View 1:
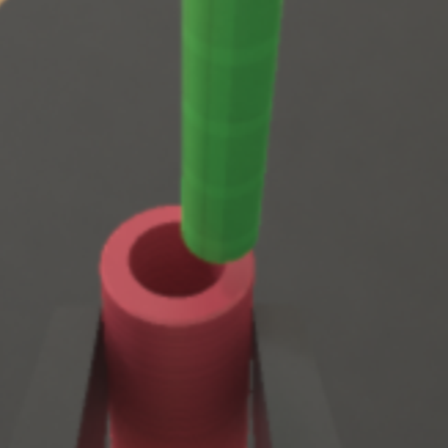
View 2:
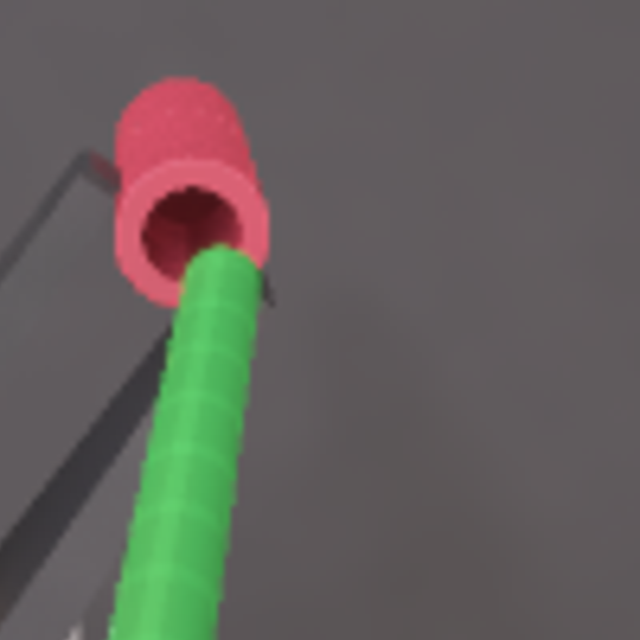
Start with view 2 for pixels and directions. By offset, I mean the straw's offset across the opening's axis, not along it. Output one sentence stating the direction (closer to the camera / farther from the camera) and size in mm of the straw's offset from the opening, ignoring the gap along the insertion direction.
The straw is 4.7 mm farther from the camera.

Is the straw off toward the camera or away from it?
away

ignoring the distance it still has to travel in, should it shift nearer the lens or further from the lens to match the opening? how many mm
nearer the lens, 4.7 mm

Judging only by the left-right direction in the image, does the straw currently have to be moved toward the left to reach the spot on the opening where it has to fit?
Yes

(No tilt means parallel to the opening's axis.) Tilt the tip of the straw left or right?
Left

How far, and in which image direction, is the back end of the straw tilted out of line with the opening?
9° to the left

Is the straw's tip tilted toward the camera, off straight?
Yes.
